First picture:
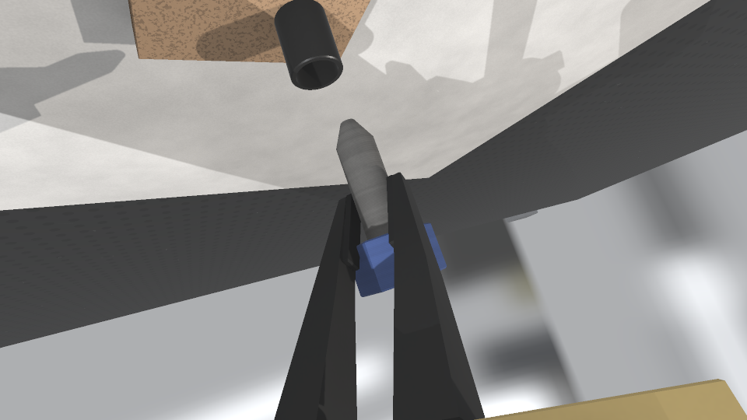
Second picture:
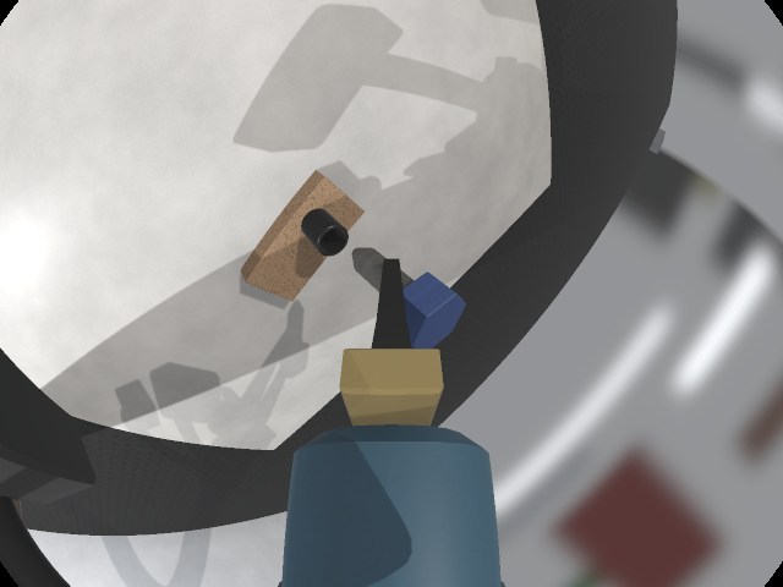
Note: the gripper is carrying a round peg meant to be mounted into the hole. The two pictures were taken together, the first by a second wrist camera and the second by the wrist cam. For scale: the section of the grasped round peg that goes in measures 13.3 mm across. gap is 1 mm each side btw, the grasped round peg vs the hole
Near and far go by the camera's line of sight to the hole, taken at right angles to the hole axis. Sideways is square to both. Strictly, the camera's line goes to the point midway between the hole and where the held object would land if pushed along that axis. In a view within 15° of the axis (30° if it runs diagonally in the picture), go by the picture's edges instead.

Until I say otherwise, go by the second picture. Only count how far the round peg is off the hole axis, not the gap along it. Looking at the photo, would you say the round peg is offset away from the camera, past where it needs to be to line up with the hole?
No

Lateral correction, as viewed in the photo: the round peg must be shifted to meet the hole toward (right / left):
Left

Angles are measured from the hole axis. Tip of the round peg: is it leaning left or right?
Left.

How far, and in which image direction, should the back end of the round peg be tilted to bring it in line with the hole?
3° to the left
